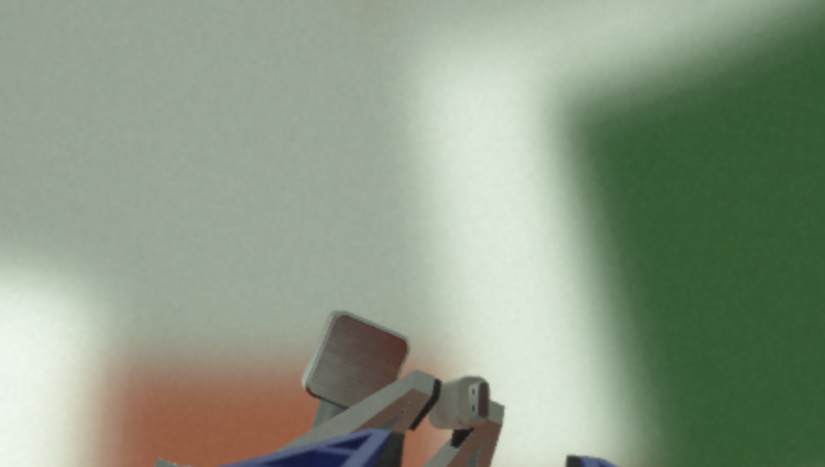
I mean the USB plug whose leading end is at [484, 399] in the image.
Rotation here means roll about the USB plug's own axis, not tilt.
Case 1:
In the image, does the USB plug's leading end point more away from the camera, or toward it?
toward

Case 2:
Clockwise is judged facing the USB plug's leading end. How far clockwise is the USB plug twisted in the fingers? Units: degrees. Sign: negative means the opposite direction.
-19

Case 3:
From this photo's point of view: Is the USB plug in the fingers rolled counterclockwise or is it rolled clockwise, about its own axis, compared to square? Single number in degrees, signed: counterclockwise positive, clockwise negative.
+19
